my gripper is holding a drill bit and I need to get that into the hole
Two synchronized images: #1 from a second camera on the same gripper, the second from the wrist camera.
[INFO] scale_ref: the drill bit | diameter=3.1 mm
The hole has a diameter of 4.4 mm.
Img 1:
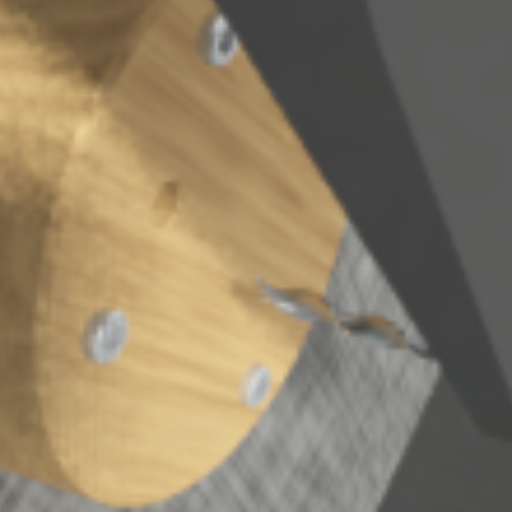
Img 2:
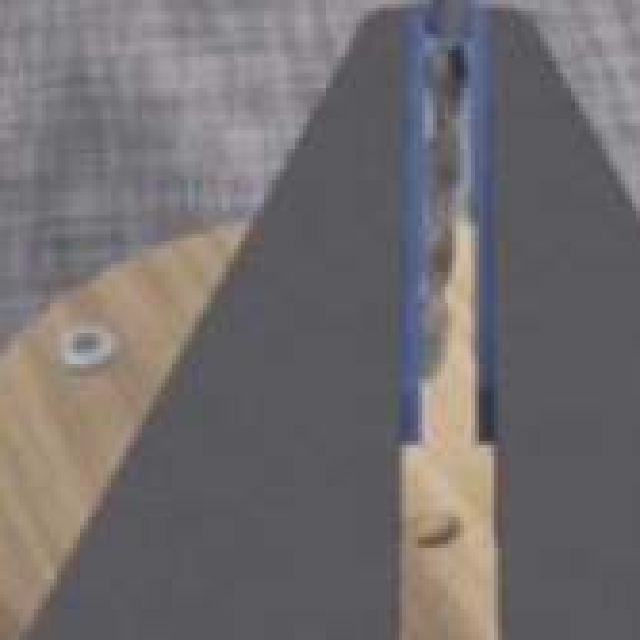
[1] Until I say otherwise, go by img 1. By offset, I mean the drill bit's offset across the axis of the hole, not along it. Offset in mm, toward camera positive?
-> -8.0 mm
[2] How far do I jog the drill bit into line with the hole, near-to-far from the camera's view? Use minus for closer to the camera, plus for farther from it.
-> -8.0 mm
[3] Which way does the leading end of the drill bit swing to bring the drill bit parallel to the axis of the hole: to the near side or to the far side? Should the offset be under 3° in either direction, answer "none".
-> none
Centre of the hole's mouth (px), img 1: (167, 204)
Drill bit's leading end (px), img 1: (258, 288)
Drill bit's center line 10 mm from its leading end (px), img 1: (347, 319)
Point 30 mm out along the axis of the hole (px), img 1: (460, 291)
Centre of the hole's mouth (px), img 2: (431, 526)
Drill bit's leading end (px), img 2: (429, 369)
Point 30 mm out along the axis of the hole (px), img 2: (430, 205)
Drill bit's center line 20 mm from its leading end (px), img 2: (441, 159)
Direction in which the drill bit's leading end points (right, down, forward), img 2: [-0.05, 0.89, 0.46]
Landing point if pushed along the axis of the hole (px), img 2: (429, 443)
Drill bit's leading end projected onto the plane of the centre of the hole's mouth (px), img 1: (190, 267)
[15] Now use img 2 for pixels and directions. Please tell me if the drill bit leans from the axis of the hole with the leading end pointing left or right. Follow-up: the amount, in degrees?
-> Left, 3°
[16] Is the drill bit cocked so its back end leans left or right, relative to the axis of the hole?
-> Right
